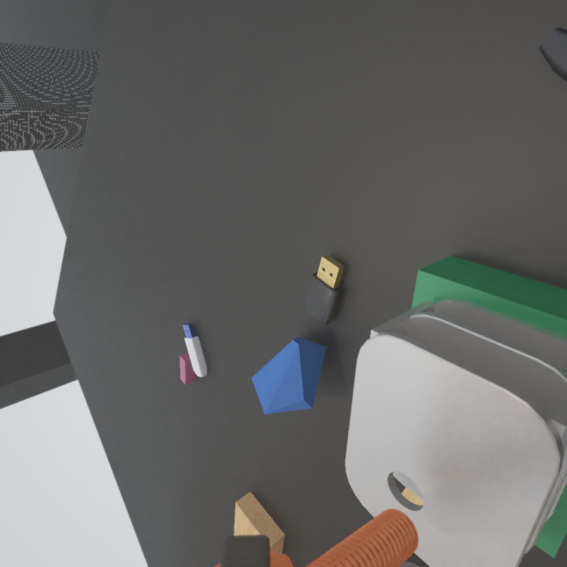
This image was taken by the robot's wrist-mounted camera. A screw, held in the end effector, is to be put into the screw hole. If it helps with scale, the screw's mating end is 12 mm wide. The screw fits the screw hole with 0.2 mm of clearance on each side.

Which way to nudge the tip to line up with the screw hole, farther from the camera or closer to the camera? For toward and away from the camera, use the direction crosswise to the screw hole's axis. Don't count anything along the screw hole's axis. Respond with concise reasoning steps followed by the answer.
Tip at (398, 531), screw hole at (404, 491)
Gap along the axis ≈ 12.4 mm
Pushed straight in, it lands at (423, 504)
Its miss has a component of 4.7 px closer to the camera
Scale that way ≈ 2.05 px/mm
Offset = 4.7 / 2.05 = 2.3 mm
Answer: Farther
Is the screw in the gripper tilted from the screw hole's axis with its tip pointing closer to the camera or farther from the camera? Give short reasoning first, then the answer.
If it were straight, the screw would be seen about 57° from end-on
It's seen about 37° from end-on
Its rear end leans 57 - 37 = 20° closer to the camera, so its tip points farther from the camera
Answer: Farther
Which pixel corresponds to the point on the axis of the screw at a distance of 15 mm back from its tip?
(370, 554)
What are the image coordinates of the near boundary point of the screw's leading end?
(411, 519)
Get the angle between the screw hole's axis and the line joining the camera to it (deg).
53°
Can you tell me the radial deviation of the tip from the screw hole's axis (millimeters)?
6.2 mm
